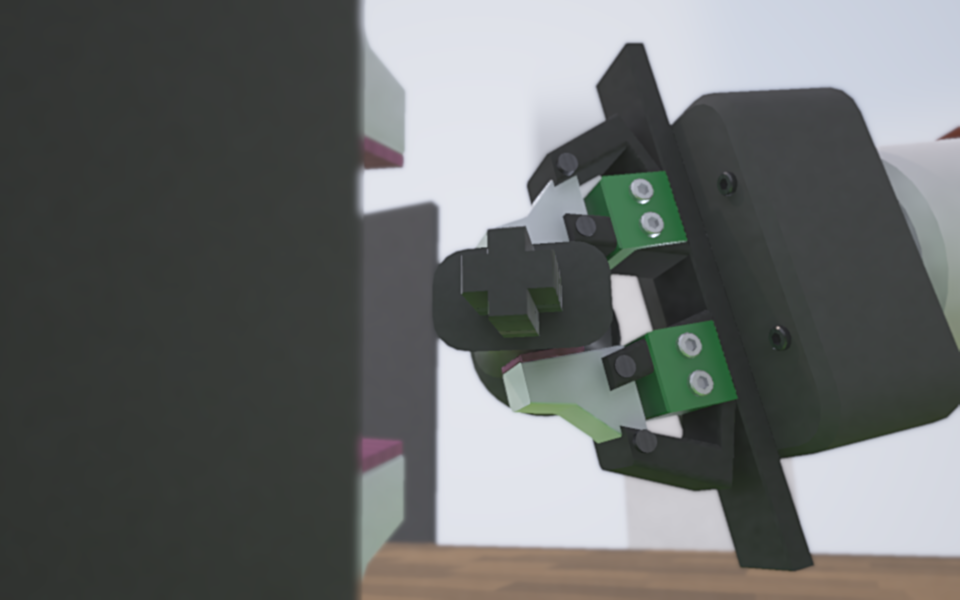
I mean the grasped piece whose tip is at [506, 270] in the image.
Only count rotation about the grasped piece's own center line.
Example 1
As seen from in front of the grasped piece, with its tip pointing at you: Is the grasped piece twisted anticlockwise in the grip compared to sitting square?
no
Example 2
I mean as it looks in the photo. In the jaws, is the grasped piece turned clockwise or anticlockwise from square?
clockwise
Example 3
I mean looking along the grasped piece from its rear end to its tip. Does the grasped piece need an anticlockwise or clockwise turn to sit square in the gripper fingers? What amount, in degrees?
clockwise, 12 degrees
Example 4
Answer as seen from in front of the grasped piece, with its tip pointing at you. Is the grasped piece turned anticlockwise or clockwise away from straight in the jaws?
clockwise
